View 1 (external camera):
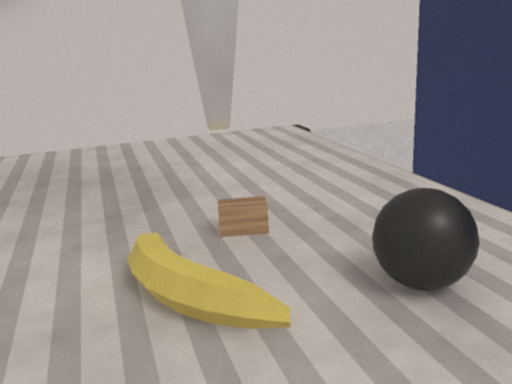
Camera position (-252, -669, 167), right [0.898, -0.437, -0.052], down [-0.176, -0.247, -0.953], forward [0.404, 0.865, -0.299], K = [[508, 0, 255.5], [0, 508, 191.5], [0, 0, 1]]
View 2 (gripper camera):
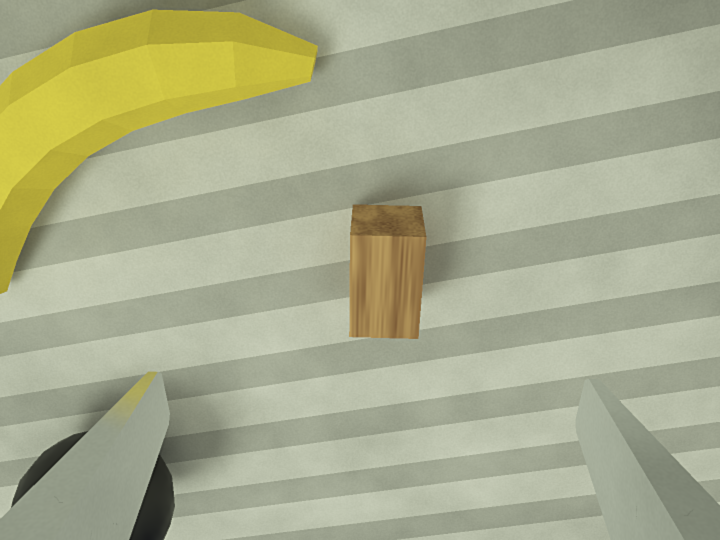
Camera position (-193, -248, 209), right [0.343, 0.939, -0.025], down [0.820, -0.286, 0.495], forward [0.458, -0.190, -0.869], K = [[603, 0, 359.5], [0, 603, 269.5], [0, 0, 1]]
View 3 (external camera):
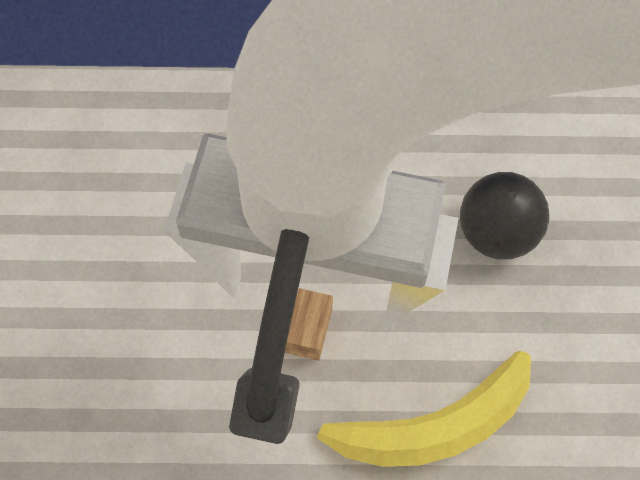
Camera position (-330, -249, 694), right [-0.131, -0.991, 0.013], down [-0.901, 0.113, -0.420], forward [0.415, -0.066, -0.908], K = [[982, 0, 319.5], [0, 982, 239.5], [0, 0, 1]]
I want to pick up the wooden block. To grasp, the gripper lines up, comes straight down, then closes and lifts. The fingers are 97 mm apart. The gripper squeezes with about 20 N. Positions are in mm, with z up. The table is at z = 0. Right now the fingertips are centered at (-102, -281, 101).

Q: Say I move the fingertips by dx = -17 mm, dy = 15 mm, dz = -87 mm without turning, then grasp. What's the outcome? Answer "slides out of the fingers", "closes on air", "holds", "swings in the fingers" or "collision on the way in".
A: closes on air
